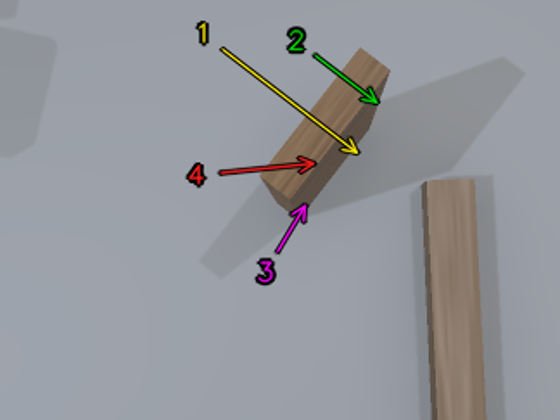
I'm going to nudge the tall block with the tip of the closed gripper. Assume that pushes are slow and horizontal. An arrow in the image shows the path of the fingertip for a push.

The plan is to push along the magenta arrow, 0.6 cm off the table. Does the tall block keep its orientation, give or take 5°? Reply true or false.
true
